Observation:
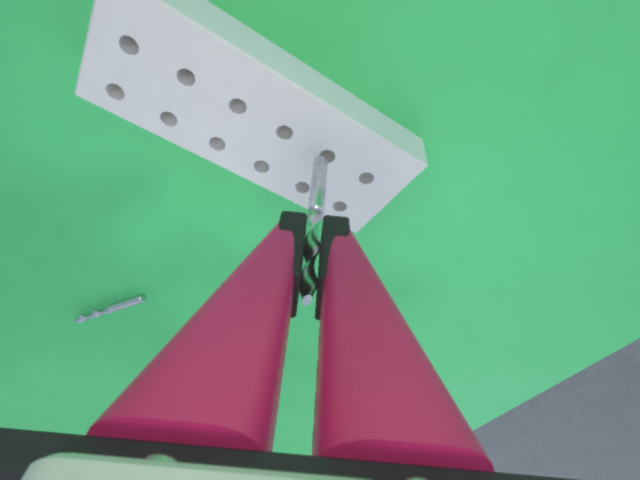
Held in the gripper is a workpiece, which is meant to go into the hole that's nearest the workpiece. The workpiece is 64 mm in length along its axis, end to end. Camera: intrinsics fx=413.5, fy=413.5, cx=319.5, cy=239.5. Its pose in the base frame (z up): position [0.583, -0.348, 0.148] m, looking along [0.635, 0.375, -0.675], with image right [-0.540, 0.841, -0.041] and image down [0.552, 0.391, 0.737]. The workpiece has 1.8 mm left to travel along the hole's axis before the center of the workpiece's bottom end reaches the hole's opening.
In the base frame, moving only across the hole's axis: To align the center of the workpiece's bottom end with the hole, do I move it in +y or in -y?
+y
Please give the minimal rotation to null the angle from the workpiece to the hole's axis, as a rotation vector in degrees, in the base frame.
[-1, 0, 0]
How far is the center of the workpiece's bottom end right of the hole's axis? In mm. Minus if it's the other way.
-2.3
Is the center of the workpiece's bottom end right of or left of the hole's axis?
Left
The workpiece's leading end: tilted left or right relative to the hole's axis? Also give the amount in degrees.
1.1° right
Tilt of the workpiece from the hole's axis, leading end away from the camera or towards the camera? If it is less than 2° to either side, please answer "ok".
ok
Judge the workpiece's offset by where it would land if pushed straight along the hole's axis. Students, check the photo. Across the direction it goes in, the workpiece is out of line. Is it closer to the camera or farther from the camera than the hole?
Farther
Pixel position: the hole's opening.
[327, 156]
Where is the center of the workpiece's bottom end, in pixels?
[320, 161]
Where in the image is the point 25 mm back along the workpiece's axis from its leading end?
[316, 205]
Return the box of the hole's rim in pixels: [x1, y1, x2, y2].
[319, 150, 335, 163]
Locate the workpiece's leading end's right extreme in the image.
[326, 161]
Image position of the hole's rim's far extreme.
[326, 163]
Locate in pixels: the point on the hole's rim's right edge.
[335, 157]
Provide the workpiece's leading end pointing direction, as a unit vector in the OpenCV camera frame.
[0.06, -0.73, 0.68]
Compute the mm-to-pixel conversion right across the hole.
2.6
